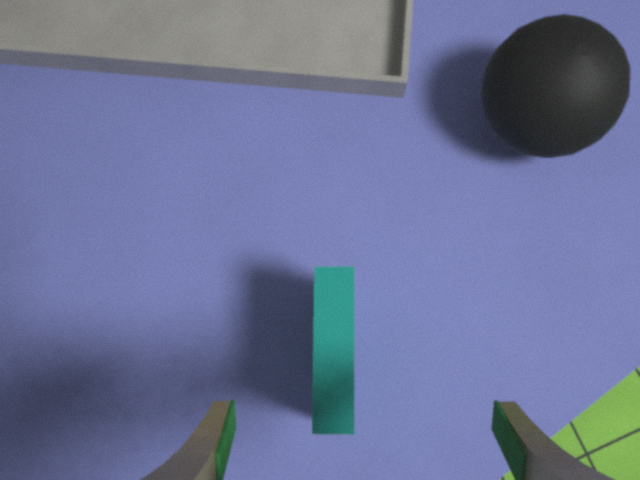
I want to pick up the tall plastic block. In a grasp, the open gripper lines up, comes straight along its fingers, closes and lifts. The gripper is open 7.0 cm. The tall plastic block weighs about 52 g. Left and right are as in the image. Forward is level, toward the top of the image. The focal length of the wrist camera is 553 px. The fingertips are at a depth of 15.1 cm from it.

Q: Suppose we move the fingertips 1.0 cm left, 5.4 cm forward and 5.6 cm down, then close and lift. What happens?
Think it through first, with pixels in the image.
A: Open fingertips: [236, 260] and [414, 259]
Their height above the table: 5.8 cm
Way in: clear.
The fingers overlap it by 0.7 cm from their tips.
Width at the pads: 1.4 cm
Once gripped, the pads press on it head-on.
Weight: about 52 g
Center of mass: [333, 350]
The pads can hold that.
Answer: It's held firmly, and lifts cleanly.

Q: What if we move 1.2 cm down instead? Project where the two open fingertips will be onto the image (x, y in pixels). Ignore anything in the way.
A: [242, 411] and [480, 411]

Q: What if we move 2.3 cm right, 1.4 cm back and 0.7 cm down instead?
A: [320, 465] and [571, 466]
